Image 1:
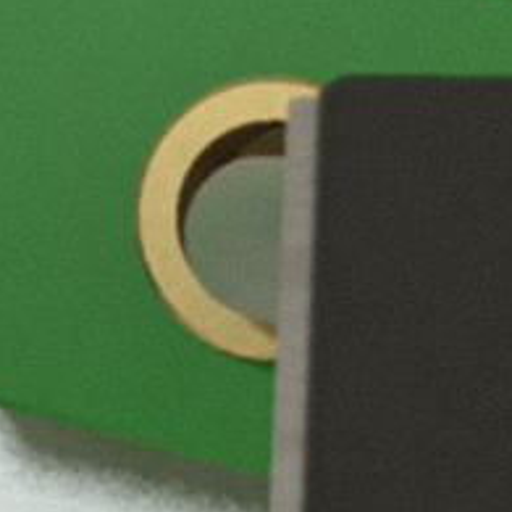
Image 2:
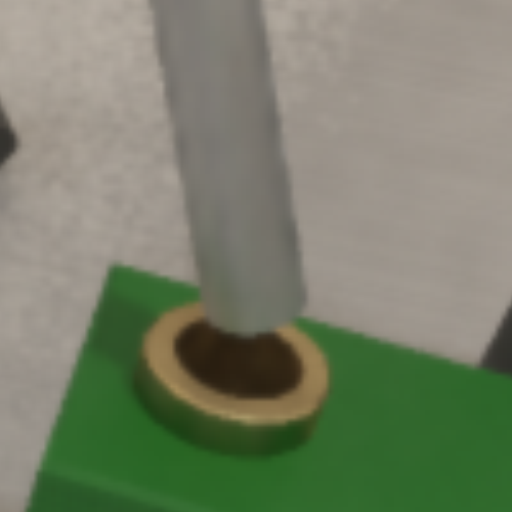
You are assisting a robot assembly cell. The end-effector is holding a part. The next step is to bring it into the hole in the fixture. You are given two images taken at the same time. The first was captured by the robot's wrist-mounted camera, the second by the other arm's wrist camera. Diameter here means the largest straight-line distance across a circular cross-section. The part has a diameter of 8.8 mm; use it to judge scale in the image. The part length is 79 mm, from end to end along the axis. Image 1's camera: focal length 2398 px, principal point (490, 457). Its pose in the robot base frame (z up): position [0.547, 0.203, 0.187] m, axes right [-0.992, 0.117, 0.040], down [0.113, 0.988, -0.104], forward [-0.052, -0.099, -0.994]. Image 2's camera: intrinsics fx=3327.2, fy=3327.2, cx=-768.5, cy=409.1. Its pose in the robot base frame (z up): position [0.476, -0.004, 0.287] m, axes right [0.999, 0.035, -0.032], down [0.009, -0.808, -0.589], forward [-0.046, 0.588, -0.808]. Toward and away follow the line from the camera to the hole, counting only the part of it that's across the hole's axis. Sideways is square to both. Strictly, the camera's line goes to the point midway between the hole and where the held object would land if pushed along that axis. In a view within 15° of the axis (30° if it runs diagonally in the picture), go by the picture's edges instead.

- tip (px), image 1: (262, 236)
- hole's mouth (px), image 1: (273, 218)
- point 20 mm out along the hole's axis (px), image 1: (229, 229)
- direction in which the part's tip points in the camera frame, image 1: [-0.35, -0.13, 0.93]
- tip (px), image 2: (255, 302)
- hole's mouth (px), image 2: (238, 358)
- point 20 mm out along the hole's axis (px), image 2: (300, 177)
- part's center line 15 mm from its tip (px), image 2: (232, 164)
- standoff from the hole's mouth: 6 mm
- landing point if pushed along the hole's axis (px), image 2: (237, 352)
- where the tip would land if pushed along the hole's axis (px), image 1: (273, 233)
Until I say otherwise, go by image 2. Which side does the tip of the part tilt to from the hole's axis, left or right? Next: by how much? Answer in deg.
21.0° right
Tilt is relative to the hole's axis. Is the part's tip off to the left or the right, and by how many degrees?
The right, 21.0°
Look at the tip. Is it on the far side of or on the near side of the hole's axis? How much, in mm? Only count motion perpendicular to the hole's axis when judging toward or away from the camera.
1 mm to the far side
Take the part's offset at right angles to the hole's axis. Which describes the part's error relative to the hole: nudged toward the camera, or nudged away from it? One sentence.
It's nudged away from the camera.
